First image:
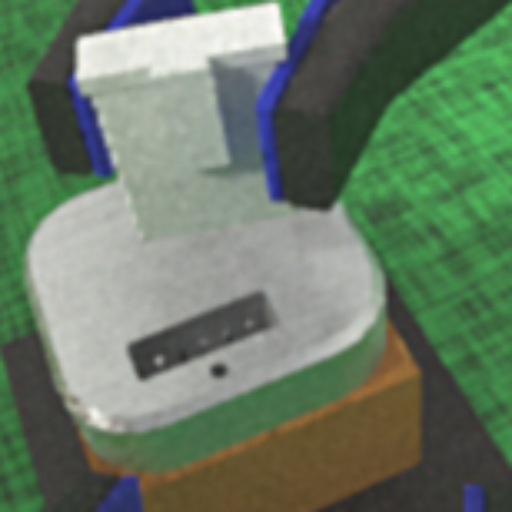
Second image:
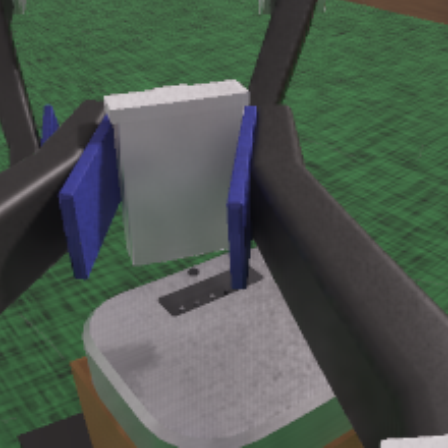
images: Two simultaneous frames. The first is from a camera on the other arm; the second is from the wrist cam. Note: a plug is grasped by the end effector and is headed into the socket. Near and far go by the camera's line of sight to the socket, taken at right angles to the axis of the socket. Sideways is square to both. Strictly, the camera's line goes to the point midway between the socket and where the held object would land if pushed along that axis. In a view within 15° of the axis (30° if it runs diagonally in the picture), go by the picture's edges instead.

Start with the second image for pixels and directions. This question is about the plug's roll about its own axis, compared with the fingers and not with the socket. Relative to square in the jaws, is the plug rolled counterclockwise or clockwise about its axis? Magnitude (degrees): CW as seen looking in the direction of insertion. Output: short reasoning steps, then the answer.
Across its leading end, its midline runs from (130, 258) to (244, 237)
Square in the fingers, that would run from (130, 245) to (247, 249)
So it's rolled about 24° counterclockwise
Answer: counterclockwise, 24°

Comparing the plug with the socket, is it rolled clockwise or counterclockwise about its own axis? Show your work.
Across its leading end, its midline runs from (130, 258) to (244, 237)
Matched to the socket, that would run from (135, 266) to (237, 230)
So it's rolled about 15° clockwise
Answer: clockwise

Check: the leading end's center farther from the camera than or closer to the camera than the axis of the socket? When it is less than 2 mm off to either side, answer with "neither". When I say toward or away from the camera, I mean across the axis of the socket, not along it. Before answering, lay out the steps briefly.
The second image: leading end at (188, 248), socket at (211, 289)
The first image: leading end at (218, 211), socket at (202, 334)
Let g be the gap along the axis, d the offset away from the second image's camera, and s the offset to the right in the second image
s ≈ -3.1 mm
In the second image it looks 6.5 mm out along the axis: 0.79 g + 0.61 d + 0.01 s = 6.5
In the first image it looks 12.6 mm out along the axis: 0.6 g - 0.74 d + 0.32 s = 12.6
Solving: g = 13.8 mm, d = -7.2 mm
Answer: closer

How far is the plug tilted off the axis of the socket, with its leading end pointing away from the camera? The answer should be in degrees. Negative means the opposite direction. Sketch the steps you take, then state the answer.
Leading end at (188, 248)
20 mm back along its center line: (178, 128)
If it were straight, that would be at (178, 130)
The difference has a component of 2.6 px farther from the camera
At about 2.94 px/mm, that's 2.6 / 2.94 = 0.9 mm
Its top leans asin(0.9 / 20) = 3° that way, so its leading end points closer to the camera
Answer: -3

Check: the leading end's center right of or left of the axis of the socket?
left
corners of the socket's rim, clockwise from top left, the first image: (123, 344), (263, 288), (281, 324), (138, 383)
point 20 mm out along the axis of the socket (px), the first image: (169, 223)
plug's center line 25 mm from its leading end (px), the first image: (178, 40)
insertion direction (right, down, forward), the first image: [-0.04, 0.62, 0.79]
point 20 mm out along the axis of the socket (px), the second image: (203, 189)
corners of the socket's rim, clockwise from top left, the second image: (155, 299), (245, 262), (265, 278), (173, 317)
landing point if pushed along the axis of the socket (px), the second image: (195, 316)
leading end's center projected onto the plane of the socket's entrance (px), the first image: (235, 287)

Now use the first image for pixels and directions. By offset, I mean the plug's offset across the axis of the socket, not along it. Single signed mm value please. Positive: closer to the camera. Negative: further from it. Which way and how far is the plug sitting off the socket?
-5.6

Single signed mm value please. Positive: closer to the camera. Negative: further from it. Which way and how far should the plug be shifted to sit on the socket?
5.6
